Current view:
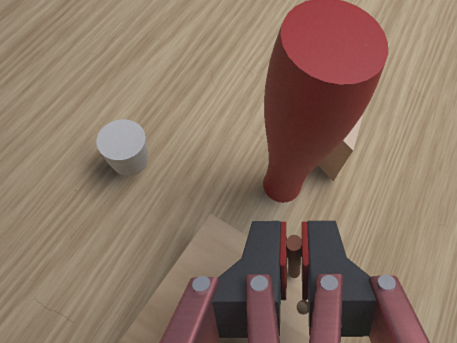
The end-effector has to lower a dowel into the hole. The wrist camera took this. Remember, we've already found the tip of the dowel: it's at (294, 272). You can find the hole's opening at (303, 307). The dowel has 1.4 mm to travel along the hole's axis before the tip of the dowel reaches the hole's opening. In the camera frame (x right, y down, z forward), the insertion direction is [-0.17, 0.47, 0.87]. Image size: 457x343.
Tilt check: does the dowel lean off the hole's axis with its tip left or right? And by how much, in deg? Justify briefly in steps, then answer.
Tip at (294, 272)
30 mm back along its center line: (294, 254)
If it were straight, that would be at (308, 255)
The difference has a component of 14.3 px left
At about 2.97 px/mm, that's 14.3 / 2.97 = 4.8 mm
Its back end leans asin(4.8 / 30) = 9° that way, so its tip points right
=> 9 degrees right
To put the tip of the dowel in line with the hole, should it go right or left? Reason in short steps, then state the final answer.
Tip at (294, 272), hole at (303, 307)
Gap along the axis ≈ 1.4 mm
Pushed straight in, it lands at (293, 272)
Its miss has a component of 9.5 px left
Scale that way ≈ 2.52 px/mm
Offset = 9.5 / 2.52 = 3.8 mm
=> right
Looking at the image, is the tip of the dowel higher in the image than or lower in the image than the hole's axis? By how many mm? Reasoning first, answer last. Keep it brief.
Tip at (294, 272), hole at (303, 307)
Gap along the axis ≈ 1.4 mm
Pushed straight in, it lands at (293, 272)
Its miss has a component of 34.4 px up in the image
Scale that way ≈ 2.7 px/mm
Offset = 34.4 / 2.7 = 12.7 mm
=> 12.7 mm higher
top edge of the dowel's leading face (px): (294, 265)
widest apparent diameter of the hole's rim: 15 px
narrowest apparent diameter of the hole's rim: 13 px
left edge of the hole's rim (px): (296, 307)
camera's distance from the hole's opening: 17.4 cm
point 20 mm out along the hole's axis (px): (313, 300)
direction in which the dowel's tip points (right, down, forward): [-0.01, 0.48, 0.88]
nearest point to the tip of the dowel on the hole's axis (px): (303, 306)
